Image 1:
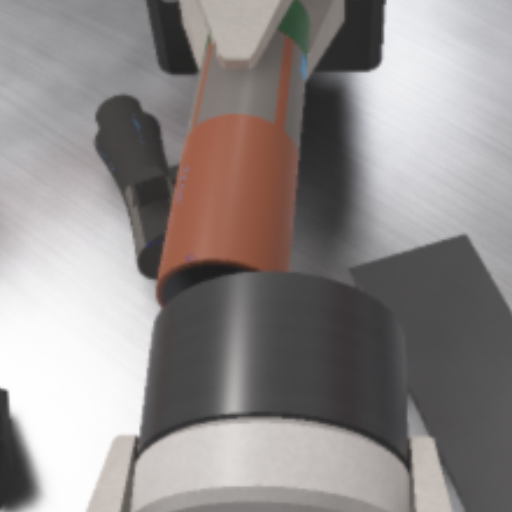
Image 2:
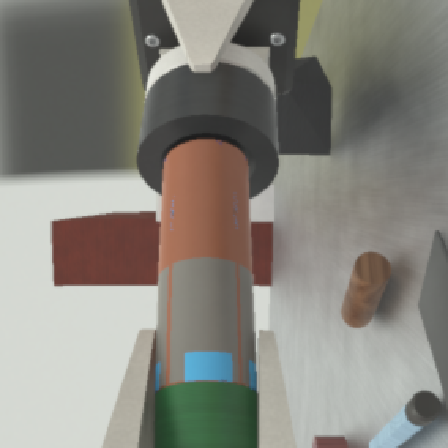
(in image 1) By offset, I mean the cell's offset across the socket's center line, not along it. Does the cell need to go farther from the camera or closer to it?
Closer to the camera, by 1.2 mm.
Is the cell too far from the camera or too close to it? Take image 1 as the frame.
Too far from the camera, by 1.2 mm.
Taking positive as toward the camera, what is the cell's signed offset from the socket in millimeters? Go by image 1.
-1.2 mm
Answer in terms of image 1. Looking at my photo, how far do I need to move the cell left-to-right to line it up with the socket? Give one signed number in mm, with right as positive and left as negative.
+8.2 mm
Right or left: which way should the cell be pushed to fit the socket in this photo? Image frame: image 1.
It should be pushed to the right.
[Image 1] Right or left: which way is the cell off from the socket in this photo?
It's off to the left.
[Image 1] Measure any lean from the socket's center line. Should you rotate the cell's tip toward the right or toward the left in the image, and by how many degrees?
Toward the right, 2°
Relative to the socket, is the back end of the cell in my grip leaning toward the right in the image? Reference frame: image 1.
Yes
